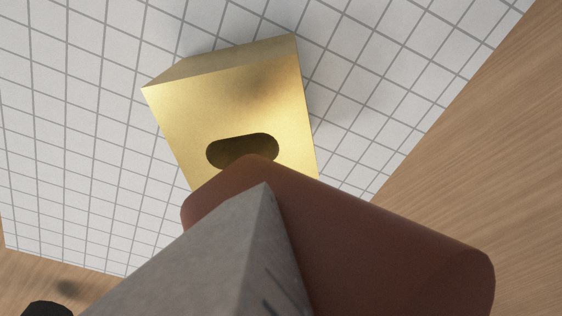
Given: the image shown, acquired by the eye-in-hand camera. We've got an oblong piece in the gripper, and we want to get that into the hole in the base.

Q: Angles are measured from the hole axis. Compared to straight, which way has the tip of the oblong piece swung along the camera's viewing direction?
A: Away from the camera
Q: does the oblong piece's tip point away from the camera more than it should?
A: yes
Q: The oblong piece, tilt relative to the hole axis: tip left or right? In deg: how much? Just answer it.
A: left, 19°
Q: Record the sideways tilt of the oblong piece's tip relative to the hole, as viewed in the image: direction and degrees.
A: Left, 19°
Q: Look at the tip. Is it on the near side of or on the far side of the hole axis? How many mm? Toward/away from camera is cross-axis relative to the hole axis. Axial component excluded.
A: near side, 8.9 mm
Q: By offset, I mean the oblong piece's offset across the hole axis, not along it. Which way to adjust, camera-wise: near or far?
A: Far.
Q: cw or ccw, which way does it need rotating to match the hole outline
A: cw
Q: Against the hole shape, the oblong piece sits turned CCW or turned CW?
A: CCW
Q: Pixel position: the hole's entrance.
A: (242, 152)
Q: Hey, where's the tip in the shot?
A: (229, 193)
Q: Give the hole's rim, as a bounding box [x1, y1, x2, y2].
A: [206, 132, 279, 169]
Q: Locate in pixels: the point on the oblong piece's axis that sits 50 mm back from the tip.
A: (291, 261)
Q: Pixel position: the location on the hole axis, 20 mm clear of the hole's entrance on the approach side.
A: (236, 174)
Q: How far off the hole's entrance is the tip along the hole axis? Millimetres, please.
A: 44.1 mm
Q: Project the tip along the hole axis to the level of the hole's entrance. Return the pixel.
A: (245, 137)
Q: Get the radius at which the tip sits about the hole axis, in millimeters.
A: 9.0 mm
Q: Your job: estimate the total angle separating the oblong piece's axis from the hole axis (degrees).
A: 34°
